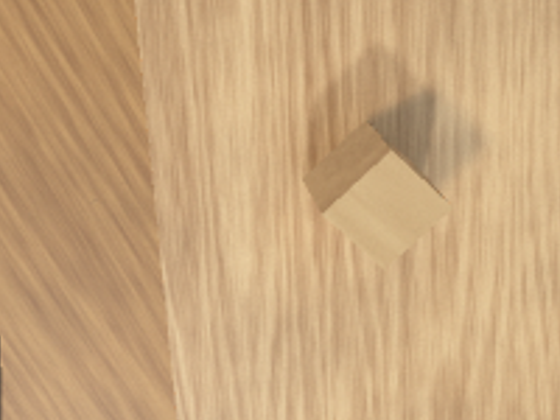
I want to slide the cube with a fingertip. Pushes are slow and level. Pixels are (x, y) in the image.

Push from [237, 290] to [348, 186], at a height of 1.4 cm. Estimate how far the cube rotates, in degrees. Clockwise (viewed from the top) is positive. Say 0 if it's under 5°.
39
